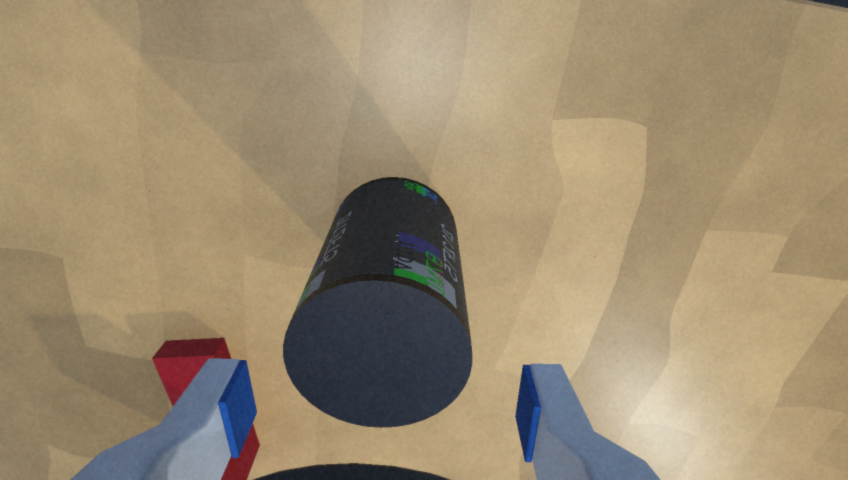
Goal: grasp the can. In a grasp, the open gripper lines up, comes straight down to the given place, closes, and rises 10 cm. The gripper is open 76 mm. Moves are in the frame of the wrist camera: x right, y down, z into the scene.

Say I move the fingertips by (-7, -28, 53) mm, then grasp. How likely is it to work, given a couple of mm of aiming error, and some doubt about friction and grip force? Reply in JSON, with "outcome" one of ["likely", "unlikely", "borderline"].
{"outcome": "borderline"}

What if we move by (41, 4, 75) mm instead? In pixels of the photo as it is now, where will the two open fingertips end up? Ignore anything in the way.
(405, 343) and (575, 345)

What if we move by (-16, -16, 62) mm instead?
(269, 301) and (450, 304)

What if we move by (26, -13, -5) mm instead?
(341, 345) and (617, 349)

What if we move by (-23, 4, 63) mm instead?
(254, 348) and (434, 351)
